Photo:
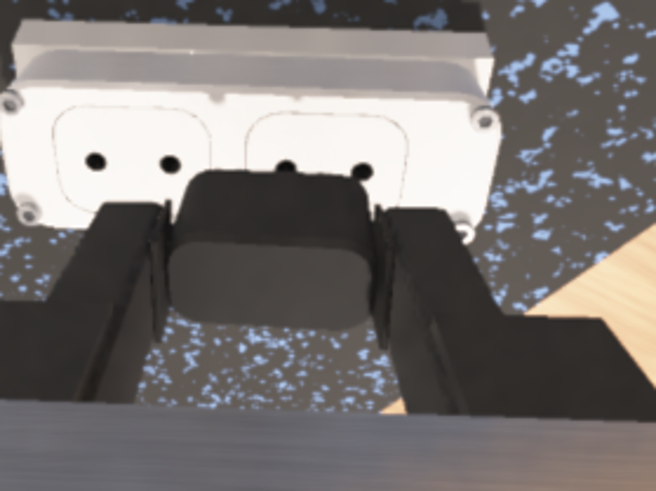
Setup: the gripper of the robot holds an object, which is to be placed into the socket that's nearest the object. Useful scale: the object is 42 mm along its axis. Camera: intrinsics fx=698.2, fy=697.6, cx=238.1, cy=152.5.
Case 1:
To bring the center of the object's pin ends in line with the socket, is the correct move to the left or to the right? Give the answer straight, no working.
Right
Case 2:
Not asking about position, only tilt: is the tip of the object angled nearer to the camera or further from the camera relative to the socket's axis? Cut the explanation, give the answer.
Further
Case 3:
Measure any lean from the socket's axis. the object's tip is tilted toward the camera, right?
no
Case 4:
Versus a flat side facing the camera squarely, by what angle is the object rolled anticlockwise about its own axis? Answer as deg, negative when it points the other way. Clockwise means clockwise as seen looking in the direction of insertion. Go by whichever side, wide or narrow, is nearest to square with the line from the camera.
4
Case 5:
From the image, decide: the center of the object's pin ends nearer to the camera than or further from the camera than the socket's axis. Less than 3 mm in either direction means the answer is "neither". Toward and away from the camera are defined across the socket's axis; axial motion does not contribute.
Nearer
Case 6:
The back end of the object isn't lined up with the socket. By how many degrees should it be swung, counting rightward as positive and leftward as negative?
+2°
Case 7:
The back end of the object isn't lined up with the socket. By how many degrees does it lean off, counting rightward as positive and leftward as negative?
-2°
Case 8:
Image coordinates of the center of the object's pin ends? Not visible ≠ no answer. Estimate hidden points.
(279, 176)
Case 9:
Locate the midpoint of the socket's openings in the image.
(324, 170)
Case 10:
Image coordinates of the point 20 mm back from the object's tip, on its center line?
(274, 222)
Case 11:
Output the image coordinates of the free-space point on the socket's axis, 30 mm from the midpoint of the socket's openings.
(330, 243)
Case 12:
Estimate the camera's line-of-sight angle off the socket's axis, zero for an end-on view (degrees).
31
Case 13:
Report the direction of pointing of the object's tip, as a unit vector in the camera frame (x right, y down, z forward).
[0.10, -0.46, 0.88]
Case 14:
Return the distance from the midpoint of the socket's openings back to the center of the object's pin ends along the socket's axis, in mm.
9.1
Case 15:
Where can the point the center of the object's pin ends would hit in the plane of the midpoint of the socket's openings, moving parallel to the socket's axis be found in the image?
(279, 157)
